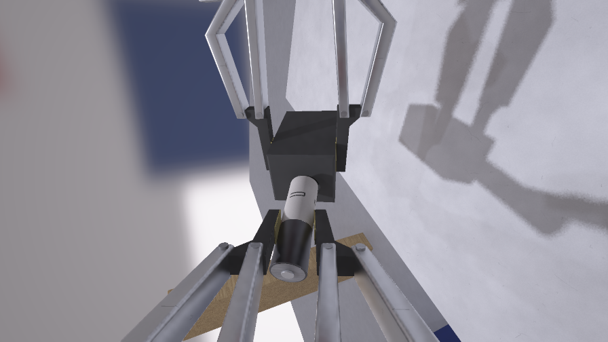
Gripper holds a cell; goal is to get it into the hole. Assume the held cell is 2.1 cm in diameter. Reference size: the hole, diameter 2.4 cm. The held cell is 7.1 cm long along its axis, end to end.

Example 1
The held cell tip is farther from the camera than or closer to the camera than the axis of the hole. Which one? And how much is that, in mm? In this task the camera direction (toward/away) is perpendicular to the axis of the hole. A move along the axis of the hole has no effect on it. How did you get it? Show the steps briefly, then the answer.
Tip at (304, 185), hole at (305, 187)
Gap along the axis ≈ 6.5 mm
Pushed straight in, it lands at (305, 180)
Its miss has a component of 6.5 px closer to the camera
Scale that way ≈ 0.97 px/mm
Offset = 6.5 / 0.97 = 6.7 mm
Answer: Closer, 6.7 mm
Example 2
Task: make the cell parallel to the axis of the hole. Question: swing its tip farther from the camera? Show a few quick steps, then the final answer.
If it were straight, the cell would be seen about 40° from end-on
It's seen about 43° from end-on
Its rear end leans 43 - 40 = 3° farther from the camera, so its tip points closer to the camera
Answer: Yes
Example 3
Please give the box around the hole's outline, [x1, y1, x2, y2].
[290, 175, 320, 198]
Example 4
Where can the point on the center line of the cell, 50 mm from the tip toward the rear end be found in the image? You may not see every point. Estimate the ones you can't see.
(293, 241)
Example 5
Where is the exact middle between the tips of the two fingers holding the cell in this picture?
(297, 216)
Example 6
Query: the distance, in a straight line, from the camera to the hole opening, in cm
19.5 cm
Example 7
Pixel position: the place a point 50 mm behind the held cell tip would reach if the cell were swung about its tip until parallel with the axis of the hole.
(293, 239)
